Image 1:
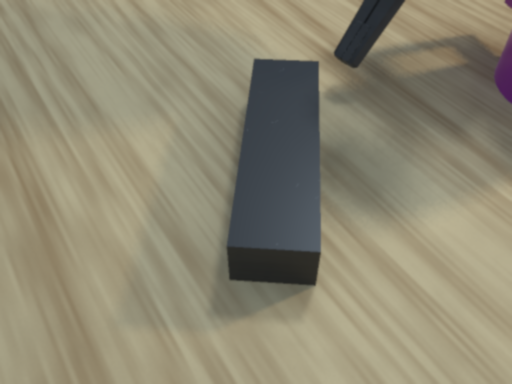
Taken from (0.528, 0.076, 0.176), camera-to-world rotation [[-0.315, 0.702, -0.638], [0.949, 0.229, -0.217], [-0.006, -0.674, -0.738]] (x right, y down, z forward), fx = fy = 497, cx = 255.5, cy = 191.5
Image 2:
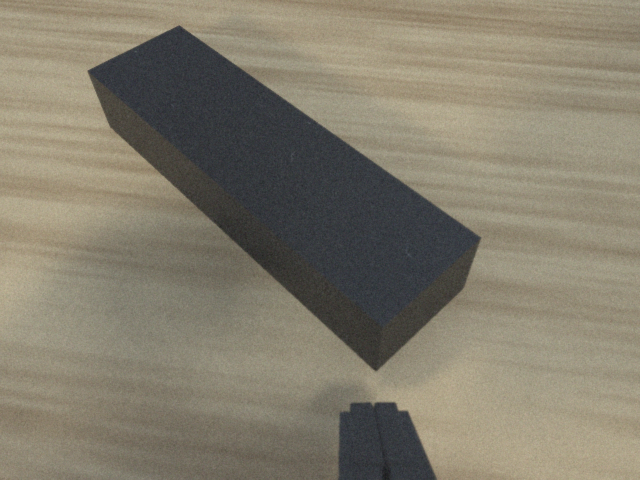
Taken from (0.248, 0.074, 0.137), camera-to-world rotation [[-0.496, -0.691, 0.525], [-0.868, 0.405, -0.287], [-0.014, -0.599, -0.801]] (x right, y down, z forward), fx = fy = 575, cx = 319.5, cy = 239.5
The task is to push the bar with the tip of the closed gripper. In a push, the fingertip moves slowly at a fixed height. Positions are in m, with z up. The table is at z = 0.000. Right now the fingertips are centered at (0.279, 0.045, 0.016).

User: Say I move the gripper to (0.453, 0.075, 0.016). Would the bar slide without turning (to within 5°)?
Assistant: Yes
